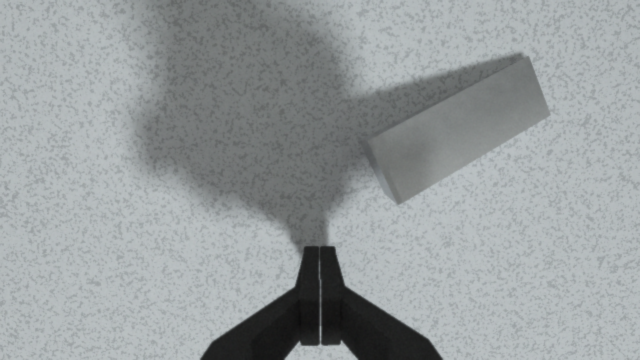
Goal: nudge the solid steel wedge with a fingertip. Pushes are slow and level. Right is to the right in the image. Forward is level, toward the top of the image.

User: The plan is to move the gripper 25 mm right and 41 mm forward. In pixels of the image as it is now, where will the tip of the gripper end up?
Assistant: (388, 159)

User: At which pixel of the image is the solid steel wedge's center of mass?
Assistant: (438, 138)

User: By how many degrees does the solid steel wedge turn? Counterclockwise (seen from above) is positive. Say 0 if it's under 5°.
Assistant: -10
